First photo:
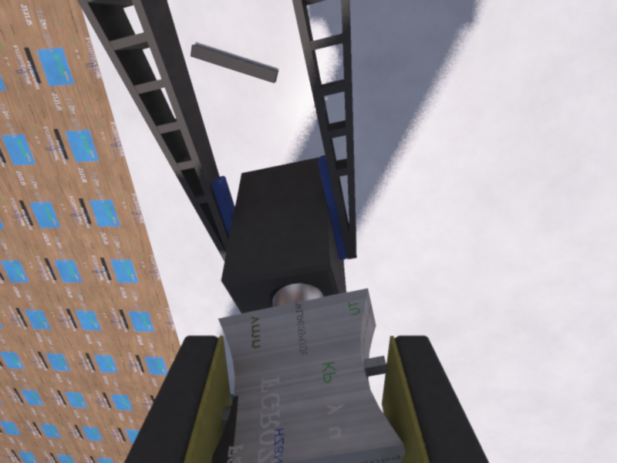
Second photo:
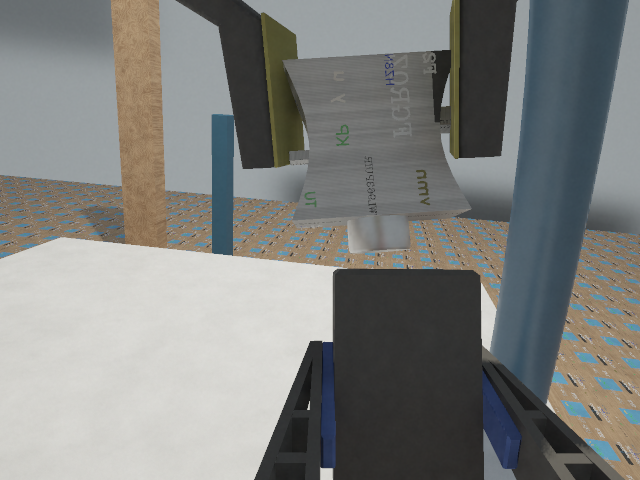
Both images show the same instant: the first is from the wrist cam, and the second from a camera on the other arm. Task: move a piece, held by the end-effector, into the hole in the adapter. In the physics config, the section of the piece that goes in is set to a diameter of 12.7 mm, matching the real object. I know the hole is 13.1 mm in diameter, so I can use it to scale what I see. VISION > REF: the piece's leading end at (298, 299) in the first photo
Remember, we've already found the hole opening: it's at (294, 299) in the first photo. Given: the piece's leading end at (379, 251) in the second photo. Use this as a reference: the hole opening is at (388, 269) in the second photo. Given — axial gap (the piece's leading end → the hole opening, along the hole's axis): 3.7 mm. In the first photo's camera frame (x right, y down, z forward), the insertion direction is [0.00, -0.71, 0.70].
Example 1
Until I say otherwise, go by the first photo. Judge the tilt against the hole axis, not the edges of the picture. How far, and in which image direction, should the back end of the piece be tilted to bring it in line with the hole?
4° to the left
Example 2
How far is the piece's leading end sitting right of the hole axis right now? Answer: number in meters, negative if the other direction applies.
0.0010
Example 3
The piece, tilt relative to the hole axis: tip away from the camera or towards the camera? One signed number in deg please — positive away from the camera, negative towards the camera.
0
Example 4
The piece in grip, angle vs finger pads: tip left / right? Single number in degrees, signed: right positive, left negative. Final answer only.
-4
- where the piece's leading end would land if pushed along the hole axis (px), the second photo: (379, 269)
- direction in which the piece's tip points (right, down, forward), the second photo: [0.07, 0.99, -0.08]
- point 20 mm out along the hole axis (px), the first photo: (292, 371)
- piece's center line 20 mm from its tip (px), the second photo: (372, 156)
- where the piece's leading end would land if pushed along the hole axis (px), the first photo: (298, 286)
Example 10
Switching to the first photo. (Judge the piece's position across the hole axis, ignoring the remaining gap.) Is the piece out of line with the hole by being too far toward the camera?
Yes
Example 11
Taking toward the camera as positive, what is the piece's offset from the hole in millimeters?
5.5 mm
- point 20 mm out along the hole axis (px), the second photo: (387, 178)
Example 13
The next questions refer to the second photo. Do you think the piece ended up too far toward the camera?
Yes
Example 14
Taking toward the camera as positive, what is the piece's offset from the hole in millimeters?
5.3 mm
